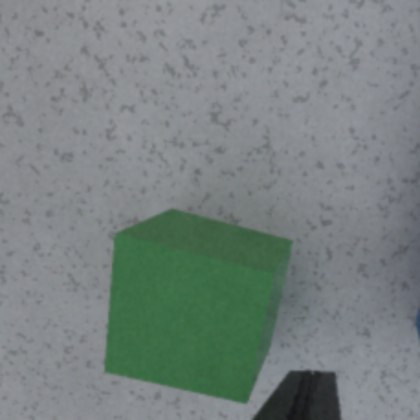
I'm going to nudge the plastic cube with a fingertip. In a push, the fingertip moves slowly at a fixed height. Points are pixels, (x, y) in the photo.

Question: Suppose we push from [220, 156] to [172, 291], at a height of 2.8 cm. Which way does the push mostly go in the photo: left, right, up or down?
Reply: down

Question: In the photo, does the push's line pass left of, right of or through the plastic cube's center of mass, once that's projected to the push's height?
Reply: Left of it

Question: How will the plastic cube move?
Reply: It slides, and turns counterclockwise by about 20° (seen from above).
